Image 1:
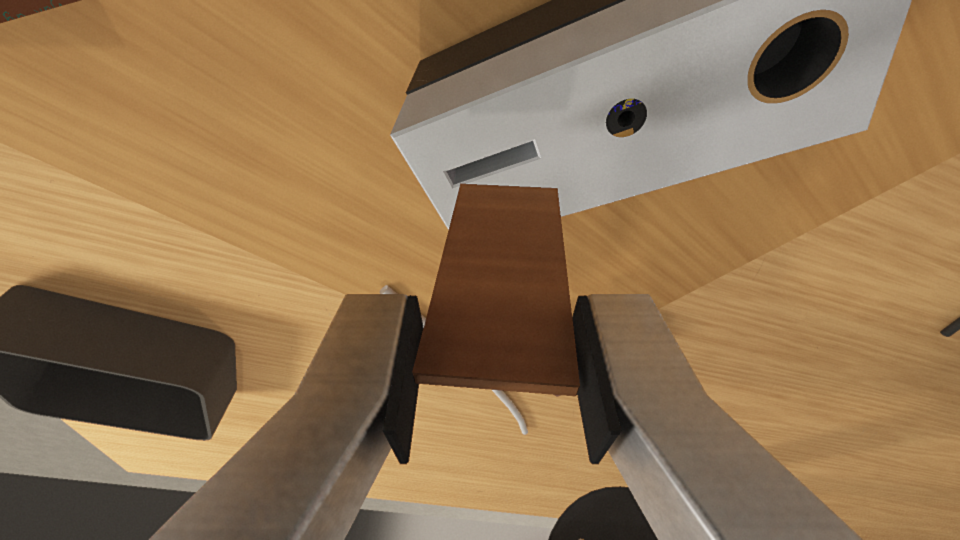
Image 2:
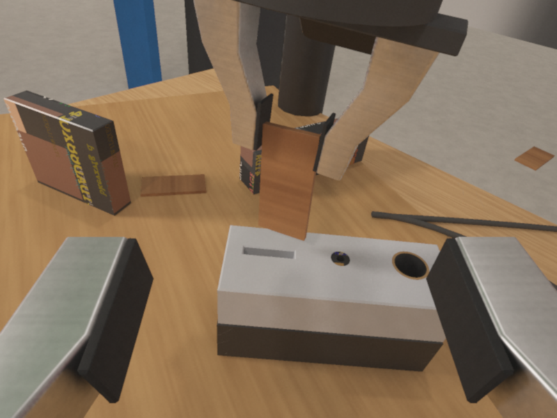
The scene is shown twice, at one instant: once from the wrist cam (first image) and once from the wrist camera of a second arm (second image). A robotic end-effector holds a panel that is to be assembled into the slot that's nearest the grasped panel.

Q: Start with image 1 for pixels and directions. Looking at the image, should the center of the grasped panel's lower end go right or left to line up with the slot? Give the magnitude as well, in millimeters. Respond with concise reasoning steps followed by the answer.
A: Tip at (508, 190), slot at (491, 165)
Gap along the axis ≈ 14.0 mm
Pushed straight in, it lands at (507, 159)
Its miss has a component of 16.3 px right
Scale that way ≈ 3.82 px/mm
Offset = 16.3 / 3.82 = 4.3 mm
So: Left, 4.3 mm
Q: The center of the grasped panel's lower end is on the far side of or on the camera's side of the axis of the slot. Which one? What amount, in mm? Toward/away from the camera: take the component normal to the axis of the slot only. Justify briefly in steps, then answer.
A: Image 1: tip at (508, 190), slot at (491, 165)
Image 2: tip at (281, 231), slot at (269, 252)
Let g be the gap along the axis, d the offset away from image 1's camera, and s the offset to the right in image 1
s ≈ 4.3 mm
In image 1 it looks 5.6 mm out along the axis: 0.51 g + 0.86 d - 0.04 s = 5.6
In image 2 it looks 9.7 mm out along the axis: 0.68 g - 0.7 d - 0.23 s = 9.7
Solving: g = 14.1 mm, d = -1.6 mm
So: Camera's side, 1.6 mm
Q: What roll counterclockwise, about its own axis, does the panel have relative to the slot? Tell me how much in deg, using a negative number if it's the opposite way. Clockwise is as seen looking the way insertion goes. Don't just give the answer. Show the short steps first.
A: Across its tip, its midline runs from (460, 188) to (556, 192)
Matched to the slot, that would run from (464, 203) to (555, 176)
So it's rolled about 22° clockwise
So: -22
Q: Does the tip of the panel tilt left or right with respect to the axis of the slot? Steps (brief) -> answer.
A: Tip at (508, 190)
30 mm back along its center line: (501, 281)
If it were straight, that would be at (511, 288)
The difference has a component of 9.2 px left
At about 5.67 px/mm, that's 9.2 / 5.67 = 1.6 mm
Its rear end leans asin(1.6 / 30) = 3° that way, so its tip points right
So: Right
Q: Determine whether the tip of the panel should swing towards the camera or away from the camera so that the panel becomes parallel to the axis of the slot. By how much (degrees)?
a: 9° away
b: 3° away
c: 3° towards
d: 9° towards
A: c
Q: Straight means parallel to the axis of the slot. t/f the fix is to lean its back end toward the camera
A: false
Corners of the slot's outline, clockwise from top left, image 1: (445, 172), (533, 141), (538, 157), (453, 186)
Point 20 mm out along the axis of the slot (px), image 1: (489, 211)
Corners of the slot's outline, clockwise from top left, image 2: (244, 246), (294, 250), (294, 258), (243, 253)
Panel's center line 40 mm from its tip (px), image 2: (289, 152)
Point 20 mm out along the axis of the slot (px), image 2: (273, 221)
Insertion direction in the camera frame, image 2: [-0.10, 0.76, 0.65]
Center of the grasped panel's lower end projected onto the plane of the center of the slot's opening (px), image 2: (278, 252)
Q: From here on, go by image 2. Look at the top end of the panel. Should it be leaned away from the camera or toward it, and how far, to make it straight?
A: Toward the camera, 4 degrees
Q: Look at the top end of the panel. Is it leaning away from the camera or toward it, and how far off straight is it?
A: Away from the camera, 4 degrees
